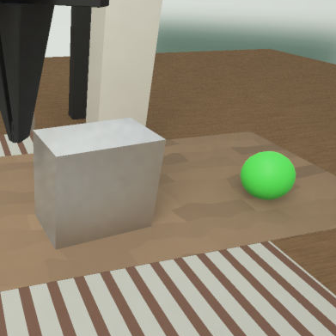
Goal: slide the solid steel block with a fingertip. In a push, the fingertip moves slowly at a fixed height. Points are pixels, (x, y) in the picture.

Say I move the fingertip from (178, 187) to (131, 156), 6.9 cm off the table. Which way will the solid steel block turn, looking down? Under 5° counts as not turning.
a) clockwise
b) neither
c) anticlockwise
c
